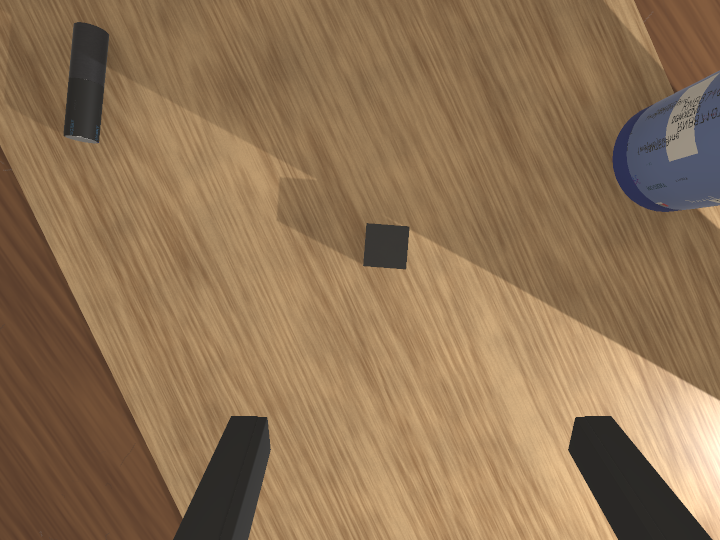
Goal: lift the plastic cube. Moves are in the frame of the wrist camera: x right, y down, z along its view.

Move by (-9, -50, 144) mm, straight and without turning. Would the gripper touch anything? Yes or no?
No
